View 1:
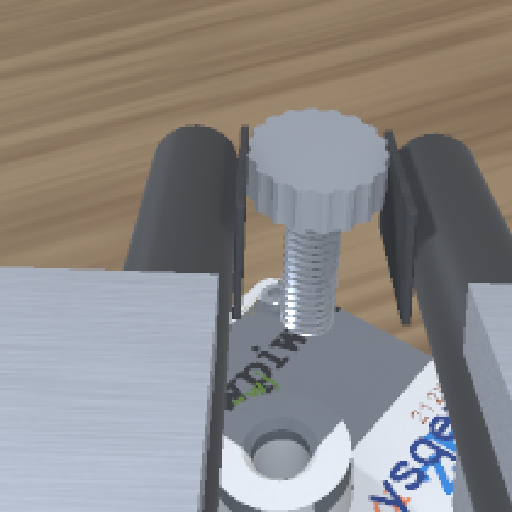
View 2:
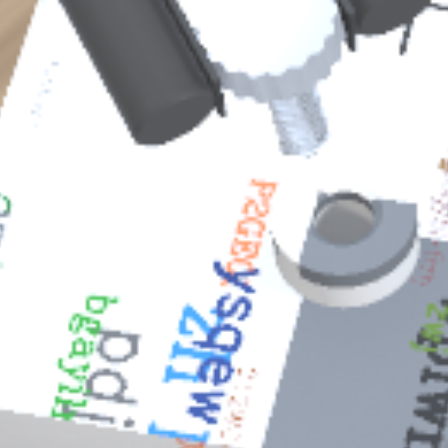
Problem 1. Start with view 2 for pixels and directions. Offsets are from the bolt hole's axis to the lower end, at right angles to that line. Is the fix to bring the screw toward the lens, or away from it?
Away from the lens, 3.0 mm.
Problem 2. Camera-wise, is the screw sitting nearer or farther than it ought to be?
nearer
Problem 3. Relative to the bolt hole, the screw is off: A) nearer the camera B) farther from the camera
A
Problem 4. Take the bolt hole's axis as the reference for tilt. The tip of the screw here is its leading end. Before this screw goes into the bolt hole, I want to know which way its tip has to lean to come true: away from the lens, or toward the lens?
Toward the lens
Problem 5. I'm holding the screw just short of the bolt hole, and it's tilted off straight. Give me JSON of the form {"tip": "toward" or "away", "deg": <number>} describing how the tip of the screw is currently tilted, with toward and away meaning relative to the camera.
{"tip": "away", "deg": 2}
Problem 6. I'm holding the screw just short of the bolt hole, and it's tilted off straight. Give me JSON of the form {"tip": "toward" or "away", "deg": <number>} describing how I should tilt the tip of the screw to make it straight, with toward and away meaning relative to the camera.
{"tip": "toward", "deg": 2}
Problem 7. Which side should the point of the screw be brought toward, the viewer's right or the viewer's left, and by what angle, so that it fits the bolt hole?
The viewer's left, 5°
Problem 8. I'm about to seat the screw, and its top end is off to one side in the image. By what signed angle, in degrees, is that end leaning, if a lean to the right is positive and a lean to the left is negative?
-5°
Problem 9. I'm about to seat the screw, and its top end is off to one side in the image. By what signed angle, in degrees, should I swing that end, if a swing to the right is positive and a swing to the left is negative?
5°
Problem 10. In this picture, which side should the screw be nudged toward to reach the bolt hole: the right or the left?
It should be nudged toward the right.
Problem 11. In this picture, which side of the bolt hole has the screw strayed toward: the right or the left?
It has strayed toward the left.
